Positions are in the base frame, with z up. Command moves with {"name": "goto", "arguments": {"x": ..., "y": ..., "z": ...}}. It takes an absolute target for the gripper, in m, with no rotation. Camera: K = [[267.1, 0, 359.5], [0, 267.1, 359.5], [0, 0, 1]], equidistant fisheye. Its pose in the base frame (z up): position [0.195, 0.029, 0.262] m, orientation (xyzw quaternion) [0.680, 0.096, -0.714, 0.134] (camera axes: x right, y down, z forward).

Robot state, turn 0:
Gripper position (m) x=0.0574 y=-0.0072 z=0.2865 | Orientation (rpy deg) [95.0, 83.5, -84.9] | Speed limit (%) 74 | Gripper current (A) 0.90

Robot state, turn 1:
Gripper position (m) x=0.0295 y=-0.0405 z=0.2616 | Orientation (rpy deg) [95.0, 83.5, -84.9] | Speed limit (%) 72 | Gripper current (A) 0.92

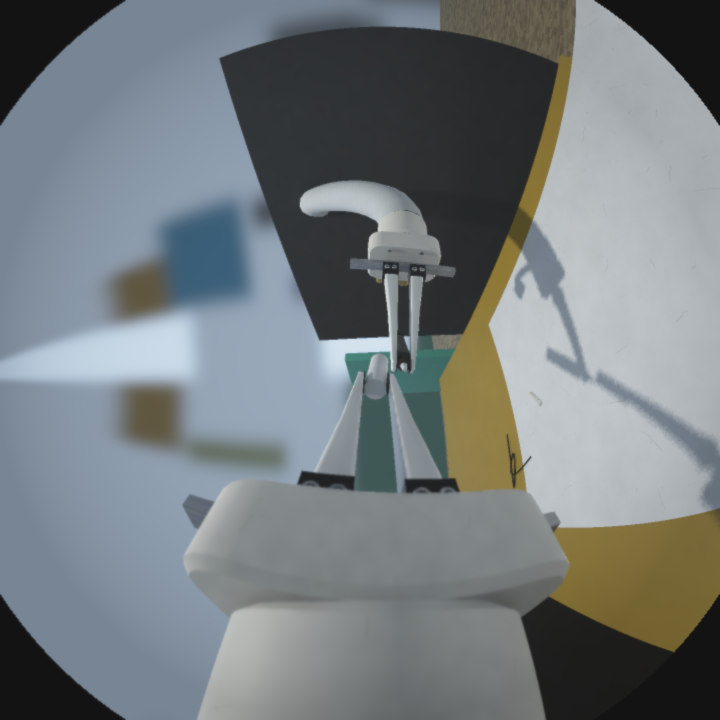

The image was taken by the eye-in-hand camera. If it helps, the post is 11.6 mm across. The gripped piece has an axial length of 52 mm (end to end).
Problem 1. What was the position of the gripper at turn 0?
x=0.0574 y=-0.0072 z=0.2865
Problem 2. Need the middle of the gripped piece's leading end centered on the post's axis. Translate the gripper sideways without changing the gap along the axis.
{"name": "goto", "arguments": {"x": 0.0301, "y": -0.0498, "z": 0.2407}}
